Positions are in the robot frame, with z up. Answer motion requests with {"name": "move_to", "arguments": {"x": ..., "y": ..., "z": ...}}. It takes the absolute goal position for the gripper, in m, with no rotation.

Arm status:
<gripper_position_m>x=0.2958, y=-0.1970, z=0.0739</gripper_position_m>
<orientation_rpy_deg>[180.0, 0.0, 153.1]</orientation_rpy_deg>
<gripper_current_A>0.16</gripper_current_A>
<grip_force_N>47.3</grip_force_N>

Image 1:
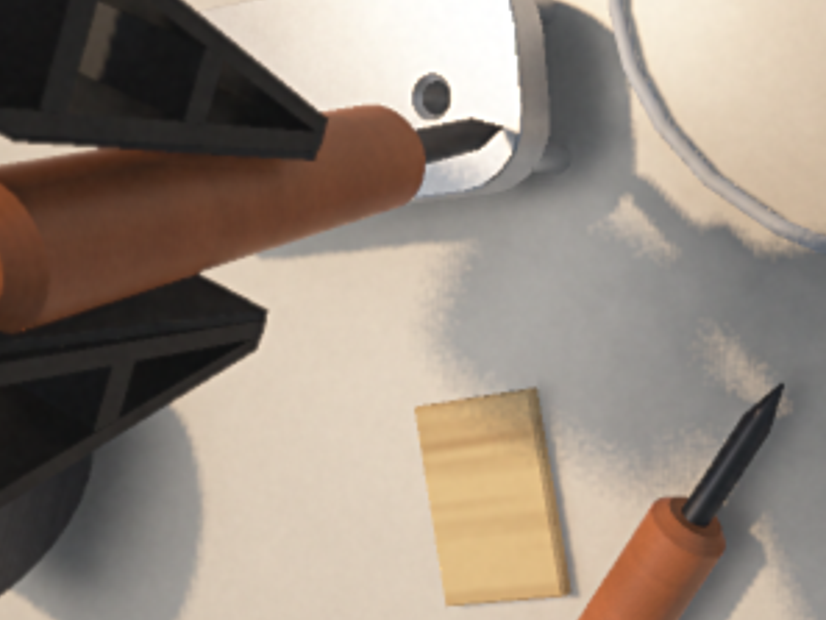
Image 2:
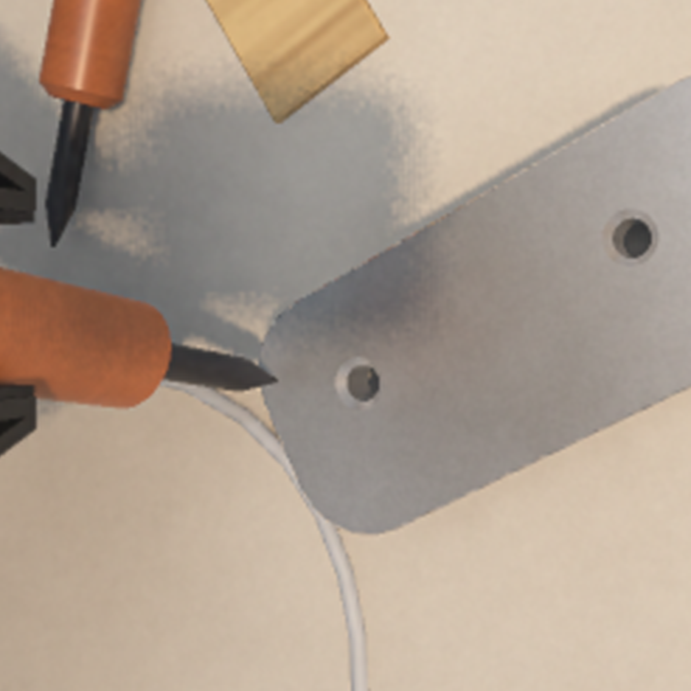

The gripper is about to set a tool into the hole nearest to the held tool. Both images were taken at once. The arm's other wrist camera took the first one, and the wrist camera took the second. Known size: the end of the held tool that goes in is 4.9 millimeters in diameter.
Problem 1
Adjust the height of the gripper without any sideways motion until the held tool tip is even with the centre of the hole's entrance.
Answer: {"name": "move_to", "arguments": {"x": 0.2958, "y": -0.1970, "z": 0.0737}}
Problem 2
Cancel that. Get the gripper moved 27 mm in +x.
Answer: {"name": "move_to", "arguments": {"x": 0.3228, "y": -0.1970, "z": 0.0739}}
